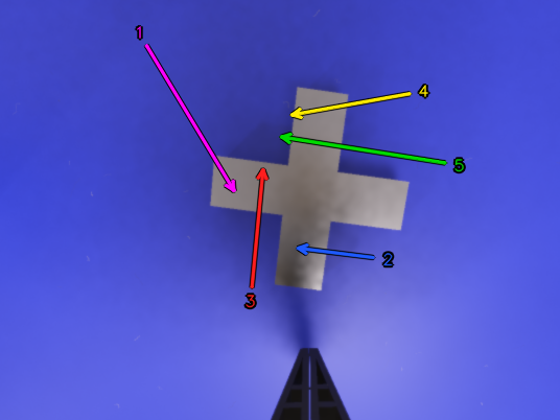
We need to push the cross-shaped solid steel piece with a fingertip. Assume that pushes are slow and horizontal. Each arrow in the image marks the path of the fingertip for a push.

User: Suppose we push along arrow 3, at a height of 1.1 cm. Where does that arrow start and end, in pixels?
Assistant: From [251, 286] to [263, 170]

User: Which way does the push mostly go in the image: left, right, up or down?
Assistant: up

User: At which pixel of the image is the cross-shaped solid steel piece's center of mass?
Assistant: [309, 193]

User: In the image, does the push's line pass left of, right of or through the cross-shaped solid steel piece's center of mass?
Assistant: Left of it

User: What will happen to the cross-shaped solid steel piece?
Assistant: It slides, and turns clockwise by about 30° (seen from above).
